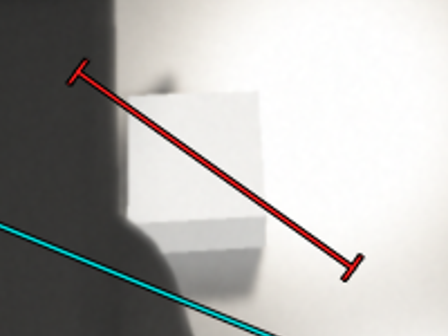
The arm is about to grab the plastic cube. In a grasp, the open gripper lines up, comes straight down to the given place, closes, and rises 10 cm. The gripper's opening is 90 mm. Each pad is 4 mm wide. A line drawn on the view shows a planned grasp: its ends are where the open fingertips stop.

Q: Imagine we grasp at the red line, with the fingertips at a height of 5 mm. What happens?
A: It slips out as the fingers close.
